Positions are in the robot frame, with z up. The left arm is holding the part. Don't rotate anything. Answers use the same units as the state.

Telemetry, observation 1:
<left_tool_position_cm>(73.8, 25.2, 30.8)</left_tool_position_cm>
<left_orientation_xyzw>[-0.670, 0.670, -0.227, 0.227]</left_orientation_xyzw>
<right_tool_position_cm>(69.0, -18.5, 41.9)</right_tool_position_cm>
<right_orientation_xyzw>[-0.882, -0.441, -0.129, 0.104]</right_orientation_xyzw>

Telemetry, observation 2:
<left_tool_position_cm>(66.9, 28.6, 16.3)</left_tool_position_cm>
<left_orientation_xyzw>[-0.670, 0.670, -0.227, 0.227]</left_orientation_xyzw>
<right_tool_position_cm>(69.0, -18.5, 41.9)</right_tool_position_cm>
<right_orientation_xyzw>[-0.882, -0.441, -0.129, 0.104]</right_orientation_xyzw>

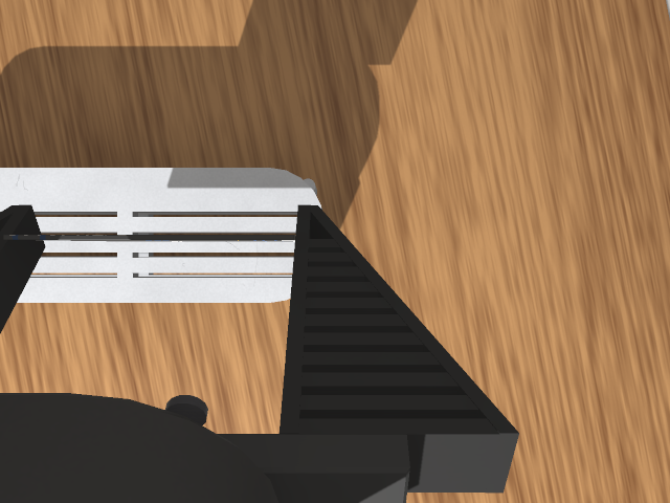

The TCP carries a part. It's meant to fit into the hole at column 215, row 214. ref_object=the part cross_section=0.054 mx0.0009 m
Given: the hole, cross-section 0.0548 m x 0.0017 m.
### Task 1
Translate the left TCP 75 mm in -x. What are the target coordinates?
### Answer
(59.4, 28.6, 16.3)
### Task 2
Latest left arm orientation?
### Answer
[-0.670, 0.670, -0.227, 0.227]
